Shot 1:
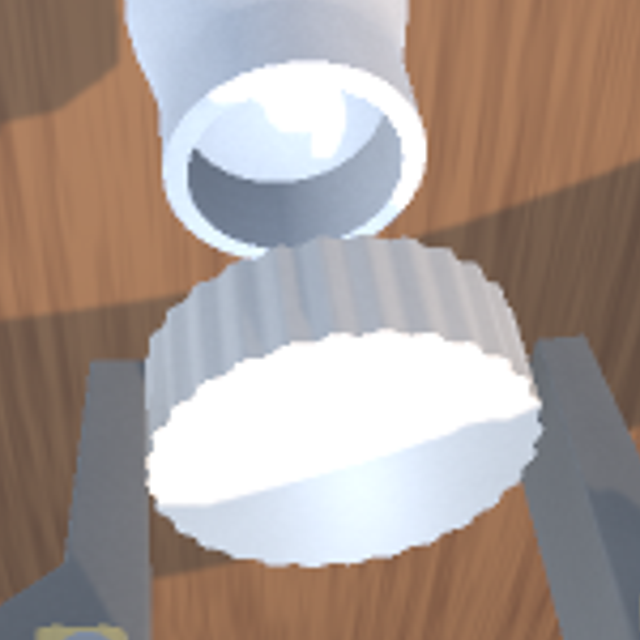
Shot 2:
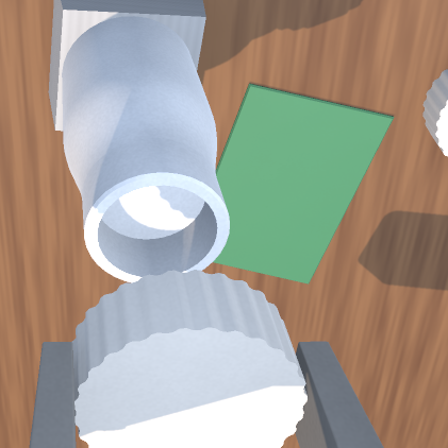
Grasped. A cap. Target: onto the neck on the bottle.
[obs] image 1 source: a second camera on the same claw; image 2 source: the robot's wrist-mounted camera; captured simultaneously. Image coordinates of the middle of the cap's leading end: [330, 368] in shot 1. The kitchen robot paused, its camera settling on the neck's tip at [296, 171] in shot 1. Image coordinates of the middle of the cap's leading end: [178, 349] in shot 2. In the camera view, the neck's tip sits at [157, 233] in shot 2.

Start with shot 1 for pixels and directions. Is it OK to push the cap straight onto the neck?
Yes. It's lined up and straight, so slide it straight on.
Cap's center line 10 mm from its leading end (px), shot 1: [343, 445]
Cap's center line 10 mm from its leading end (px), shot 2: [187, 399]
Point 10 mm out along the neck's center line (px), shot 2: [163, 266]
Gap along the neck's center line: 30.5 mm
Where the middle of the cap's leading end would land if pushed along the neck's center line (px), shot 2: [156, 233]
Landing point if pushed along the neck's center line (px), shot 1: [297, 171]
